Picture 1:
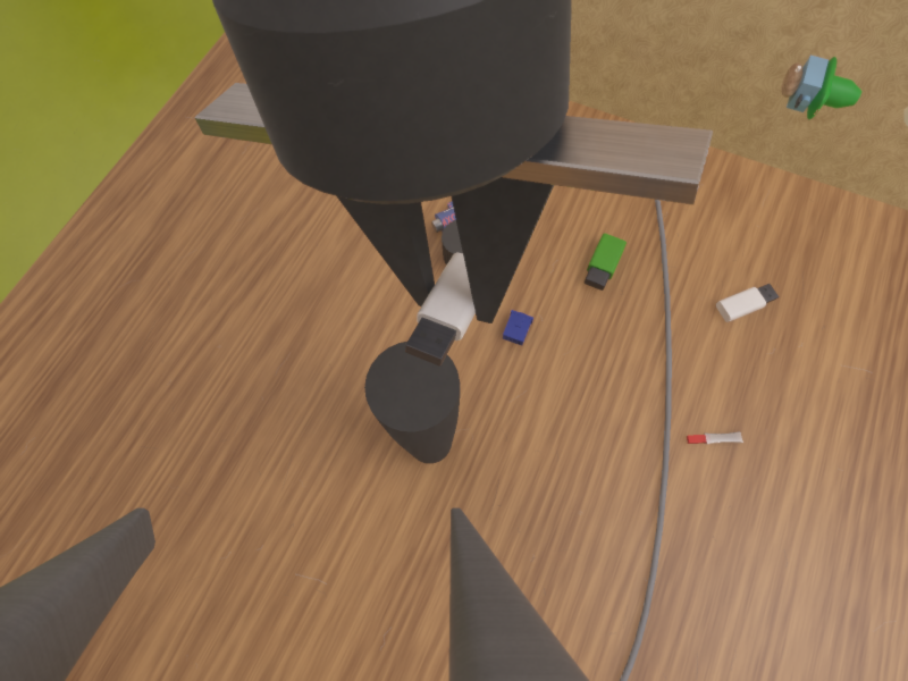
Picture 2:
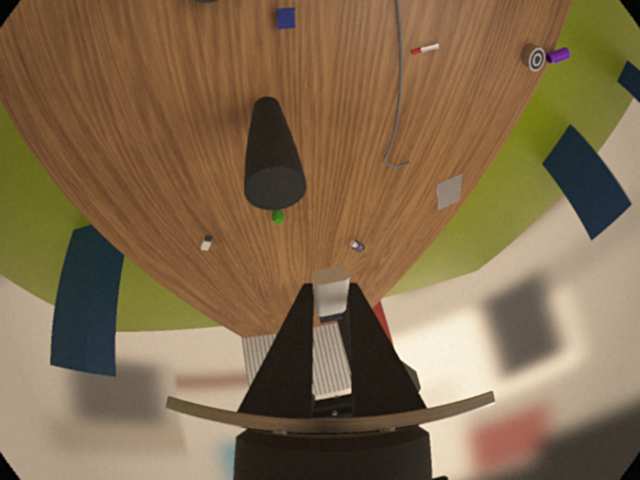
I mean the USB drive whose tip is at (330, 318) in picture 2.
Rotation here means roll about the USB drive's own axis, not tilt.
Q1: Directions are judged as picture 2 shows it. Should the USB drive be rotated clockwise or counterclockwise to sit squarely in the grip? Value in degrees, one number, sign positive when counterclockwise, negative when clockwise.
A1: -12.3

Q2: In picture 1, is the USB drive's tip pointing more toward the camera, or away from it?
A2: toward

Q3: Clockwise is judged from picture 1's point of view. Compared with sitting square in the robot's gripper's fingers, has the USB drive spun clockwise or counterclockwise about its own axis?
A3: clockwise
